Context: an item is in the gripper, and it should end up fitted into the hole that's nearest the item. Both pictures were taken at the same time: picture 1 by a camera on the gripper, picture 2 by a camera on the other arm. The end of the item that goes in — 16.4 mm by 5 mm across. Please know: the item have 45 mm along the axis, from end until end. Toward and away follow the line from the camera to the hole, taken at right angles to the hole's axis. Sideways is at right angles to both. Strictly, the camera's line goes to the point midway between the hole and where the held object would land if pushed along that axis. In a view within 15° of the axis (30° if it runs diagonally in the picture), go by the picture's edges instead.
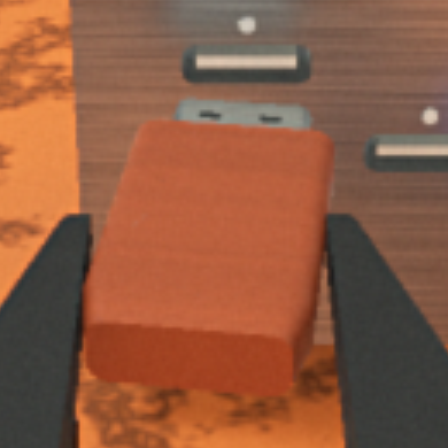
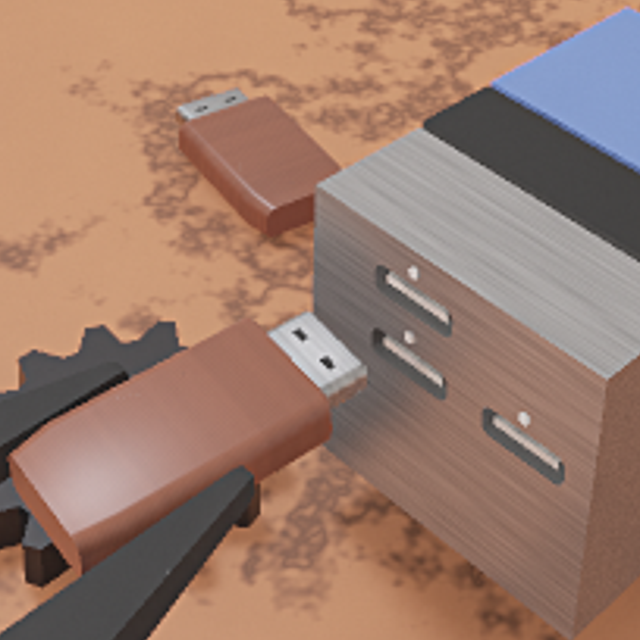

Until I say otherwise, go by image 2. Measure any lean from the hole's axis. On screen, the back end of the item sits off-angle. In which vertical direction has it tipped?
Up

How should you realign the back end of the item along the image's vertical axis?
Tilt it down

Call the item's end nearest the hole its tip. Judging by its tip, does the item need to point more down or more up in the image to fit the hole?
up

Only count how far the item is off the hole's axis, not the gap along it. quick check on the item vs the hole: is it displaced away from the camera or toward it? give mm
away from the camera, 0.8 mm

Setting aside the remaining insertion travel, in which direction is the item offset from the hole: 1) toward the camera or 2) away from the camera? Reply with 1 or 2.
2

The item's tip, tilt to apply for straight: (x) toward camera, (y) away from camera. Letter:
y
